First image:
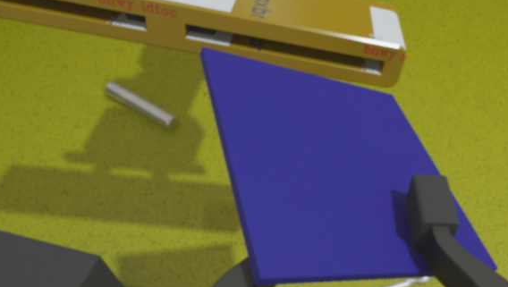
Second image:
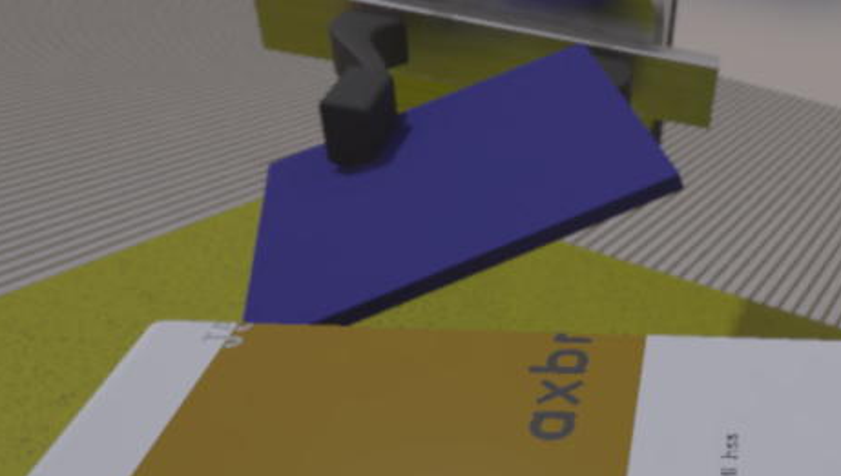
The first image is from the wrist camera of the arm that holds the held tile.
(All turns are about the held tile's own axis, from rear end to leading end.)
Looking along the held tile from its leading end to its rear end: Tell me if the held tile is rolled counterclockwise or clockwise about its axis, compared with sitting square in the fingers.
Counterclockwise
